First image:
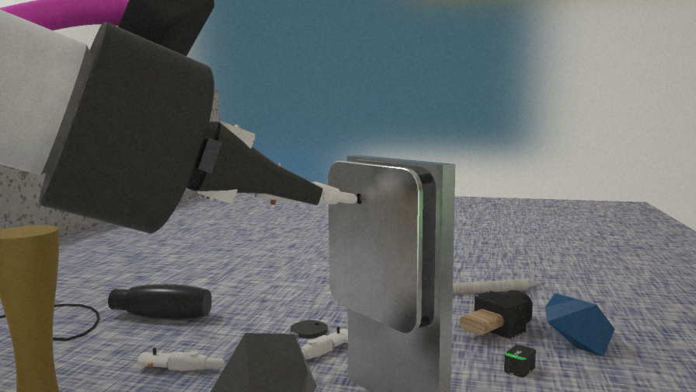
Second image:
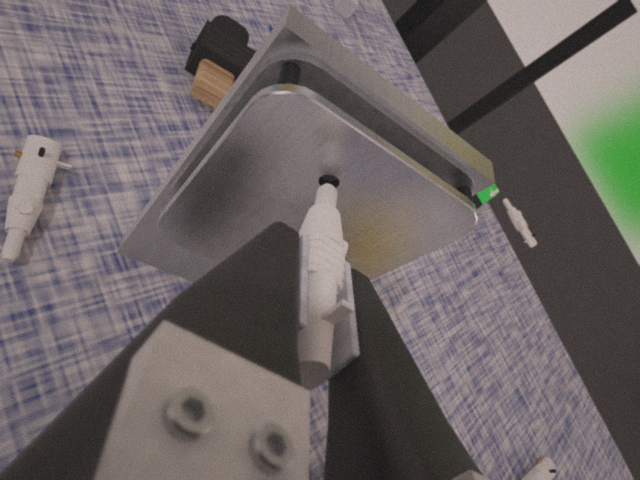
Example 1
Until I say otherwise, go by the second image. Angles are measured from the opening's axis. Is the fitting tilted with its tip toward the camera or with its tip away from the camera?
It's tilted 15° with its tip away from the camera.
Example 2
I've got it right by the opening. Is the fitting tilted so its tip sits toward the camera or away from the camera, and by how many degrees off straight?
Tip away from the camera, 15°
